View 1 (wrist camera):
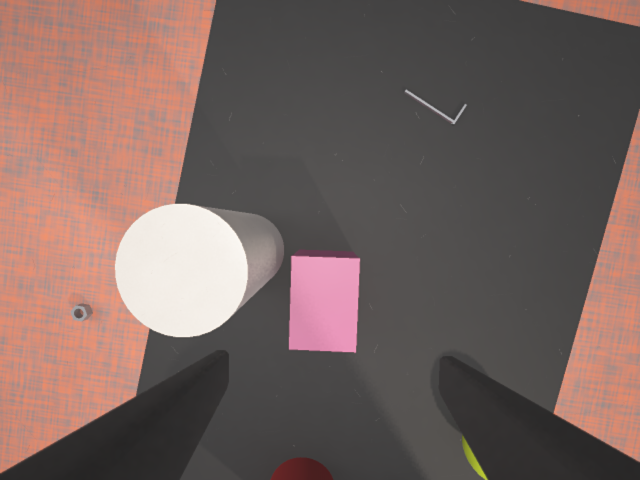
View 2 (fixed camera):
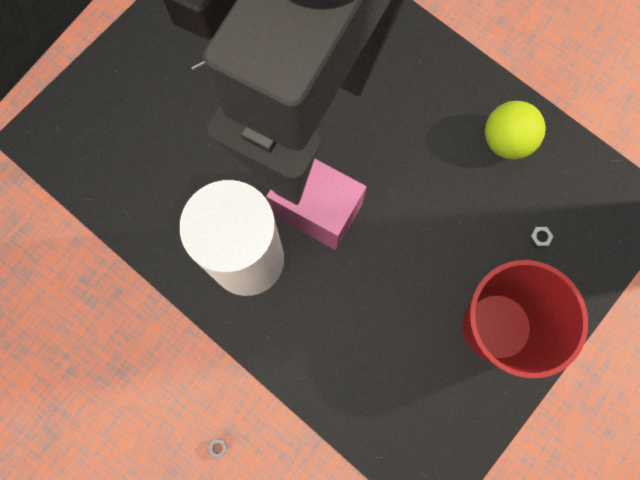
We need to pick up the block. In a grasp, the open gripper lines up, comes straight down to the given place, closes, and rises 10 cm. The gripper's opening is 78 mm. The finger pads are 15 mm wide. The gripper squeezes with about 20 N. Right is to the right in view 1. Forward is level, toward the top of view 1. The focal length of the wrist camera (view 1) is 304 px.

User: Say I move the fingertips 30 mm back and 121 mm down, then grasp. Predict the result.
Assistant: It's held firmly, and lifts cleanly.

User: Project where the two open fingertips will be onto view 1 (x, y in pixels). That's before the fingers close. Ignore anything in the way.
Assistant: [279, 332] and [380, 335]

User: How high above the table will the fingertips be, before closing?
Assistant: 25 mm

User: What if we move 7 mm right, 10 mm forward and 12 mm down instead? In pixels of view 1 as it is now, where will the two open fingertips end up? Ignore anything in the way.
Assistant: [254, 332] and [445, 336]

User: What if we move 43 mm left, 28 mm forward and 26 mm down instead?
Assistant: [152, 281] and [322, 285]
